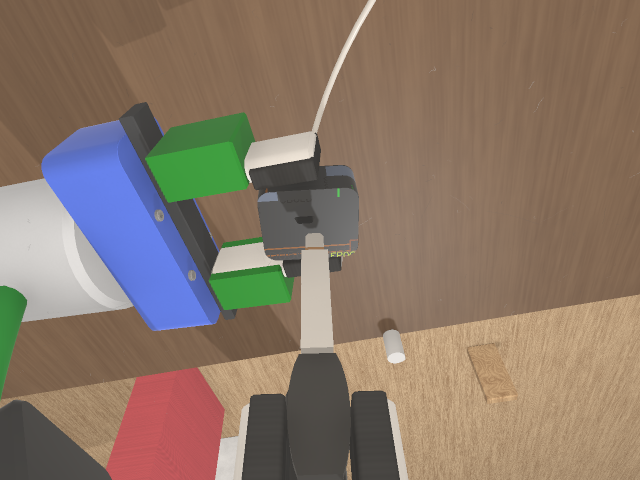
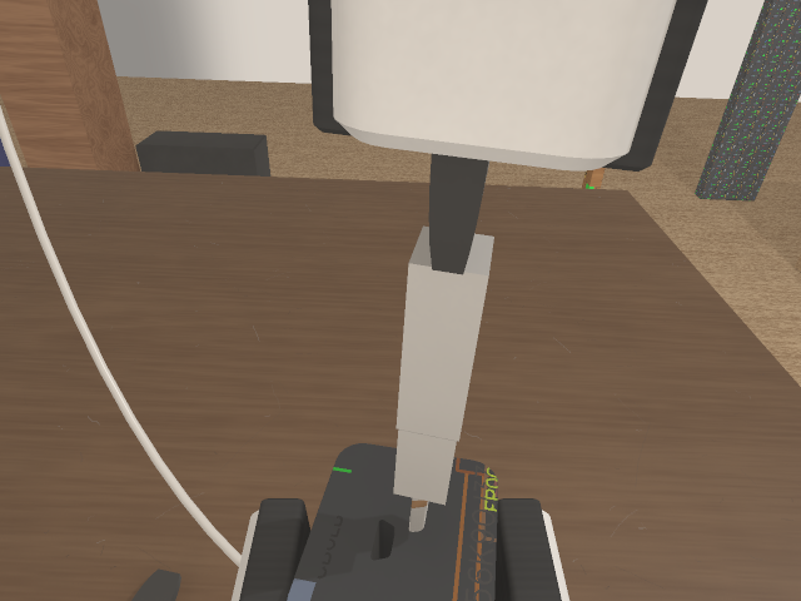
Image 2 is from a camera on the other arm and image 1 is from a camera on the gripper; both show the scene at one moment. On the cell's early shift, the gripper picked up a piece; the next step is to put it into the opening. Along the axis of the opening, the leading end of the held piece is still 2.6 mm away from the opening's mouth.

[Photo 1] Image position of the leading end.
(314, 234)

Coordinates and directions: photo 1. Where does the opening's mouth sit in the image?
(304, 220)

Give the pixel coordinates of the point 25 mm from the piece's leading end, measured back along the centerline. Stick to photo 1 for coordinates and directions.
(315, 277)

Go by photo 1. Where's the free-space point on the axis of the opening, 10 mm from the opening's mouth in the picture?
(305, 234)

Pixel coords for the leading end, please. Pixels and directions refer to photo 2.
(418, 521)

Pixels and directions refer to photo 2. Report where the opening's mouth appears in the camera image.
(383, 540)

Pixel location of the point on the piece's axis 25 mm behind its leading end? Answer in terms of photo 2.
(429, 432)

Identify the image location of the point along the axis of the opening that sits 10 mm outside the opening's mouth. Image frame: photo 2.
(384, 507)

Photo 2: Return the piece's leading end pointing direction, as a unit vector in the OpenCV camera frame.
[-0.05, 0.81, 0.58]

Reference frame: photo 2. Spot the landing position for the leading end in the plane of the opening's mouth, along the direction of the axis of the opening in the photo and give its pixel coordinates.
(417, 529)

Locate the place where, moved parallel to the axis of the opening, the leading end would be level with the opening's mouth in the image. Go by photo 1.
(314, 231)

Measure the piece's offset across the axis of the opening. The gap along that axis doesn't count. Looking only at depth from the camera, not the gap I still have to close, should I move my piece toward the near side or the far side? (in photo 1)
Toward the near side.

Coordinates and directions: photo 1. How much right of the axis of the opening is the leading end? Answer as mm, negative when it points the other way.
+3.5

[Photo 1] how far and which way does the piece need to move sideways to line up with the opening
3.5 mm left

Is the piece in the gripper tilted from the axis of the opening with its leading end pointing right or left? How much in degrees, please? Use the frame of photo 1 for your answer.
1 degree right

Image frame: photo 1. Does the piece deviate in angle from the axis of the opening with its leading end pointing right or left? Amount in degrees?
1 degree right

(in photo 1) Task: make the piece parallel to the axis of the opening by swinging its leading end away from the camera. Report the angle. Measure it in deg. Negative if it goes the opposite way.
+2

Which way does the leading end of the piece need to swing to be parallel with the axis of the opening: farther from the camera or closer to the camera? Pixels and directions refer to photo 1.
farther

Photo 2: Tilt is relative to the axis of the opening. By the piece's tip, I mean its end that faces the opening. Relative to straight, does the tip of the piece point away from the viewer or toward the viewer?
away

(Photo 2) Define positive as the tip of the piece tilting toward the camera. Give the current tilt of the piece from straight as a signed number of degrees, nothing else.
-2
